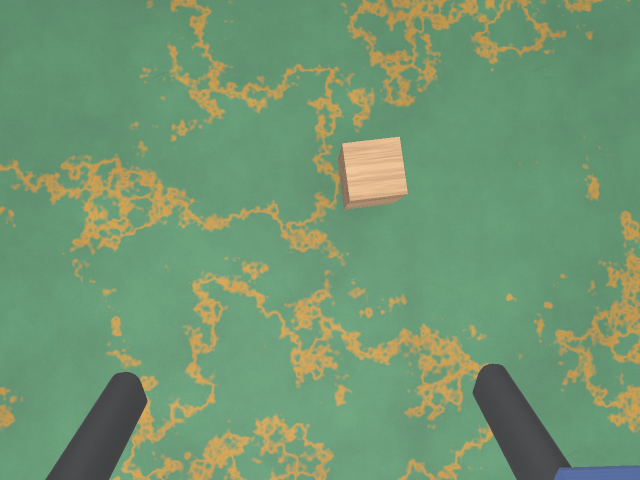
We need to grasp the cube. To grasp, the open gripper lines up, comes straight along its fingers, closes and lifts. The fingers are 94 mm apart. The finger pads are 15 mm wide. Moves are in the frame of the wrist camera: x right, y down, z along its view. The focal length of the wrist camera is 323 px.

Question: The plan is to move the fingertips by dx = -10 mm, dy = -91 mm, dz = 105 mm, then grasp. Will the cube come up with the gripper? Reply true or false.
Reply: false

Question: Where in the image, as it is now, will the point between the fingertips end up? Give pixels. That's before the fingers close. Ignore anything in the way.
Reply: (299, 158)

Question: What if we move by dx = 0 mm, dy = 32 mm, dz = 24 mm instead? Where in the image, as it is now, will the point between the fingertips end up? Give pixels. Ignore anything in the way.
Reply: (313, 442)
